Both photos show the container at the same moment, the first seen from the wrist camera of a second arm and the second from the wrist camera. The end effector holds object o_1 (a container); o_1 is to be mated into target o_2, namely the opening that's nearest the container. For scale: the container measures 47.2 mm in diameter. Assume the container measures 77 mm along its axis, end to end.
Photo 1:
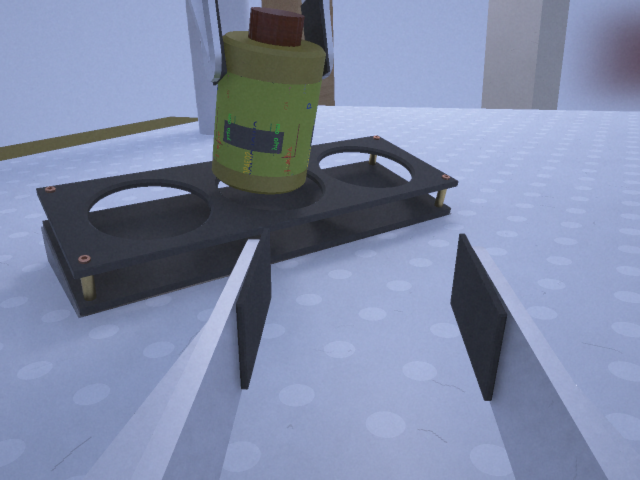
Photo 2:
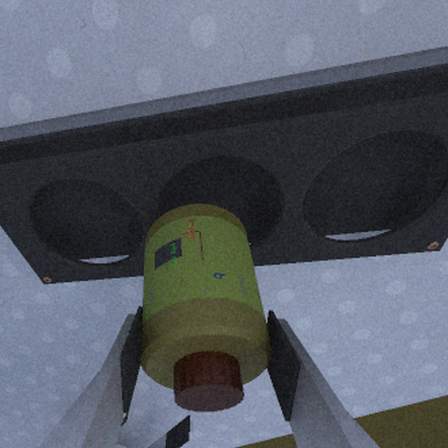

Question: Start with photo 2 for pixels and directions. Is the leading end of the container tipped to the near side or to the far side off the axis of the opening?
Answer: far side
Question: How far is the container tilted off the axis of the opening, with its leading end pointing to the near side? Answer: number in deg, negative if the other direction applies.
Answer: -2
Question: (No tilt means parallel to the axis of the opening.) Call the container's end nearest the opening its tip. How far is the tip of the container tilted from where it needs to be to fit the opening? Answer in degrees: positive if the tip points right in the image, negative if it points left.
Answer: -4°
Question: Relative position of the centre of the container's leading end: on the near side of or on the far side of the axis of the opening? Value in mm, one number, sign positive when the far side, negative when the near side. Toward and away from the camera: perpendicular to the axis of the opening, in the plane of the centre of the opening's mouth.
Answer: 8.3
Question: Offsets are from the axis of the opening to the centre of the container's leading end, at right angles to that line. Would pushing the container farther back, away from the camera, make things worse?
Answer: Yes
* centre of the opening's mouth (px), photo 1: [270, 183]
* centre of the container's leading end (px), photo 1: [258, 176]
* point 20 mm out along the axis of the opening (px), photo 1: [273, 148]
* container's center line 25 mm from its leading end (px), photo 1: [264, 128]
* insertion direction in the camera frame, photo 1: [-0.10, 0.84, 0.53]
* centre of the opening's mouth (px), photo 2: [218, 215]
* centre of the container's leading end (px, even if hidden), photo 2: [195, 243]
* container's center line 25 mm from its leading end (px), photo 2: [198, 283]
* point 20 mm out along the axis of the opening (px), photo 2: [219, 245]
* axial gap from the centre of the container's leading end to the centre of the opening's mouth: 9.7 mm
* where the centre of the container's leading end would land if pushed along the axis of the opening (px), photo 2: [195, 229]
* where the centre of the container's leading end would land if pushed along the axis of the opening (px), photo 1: [257, 193]
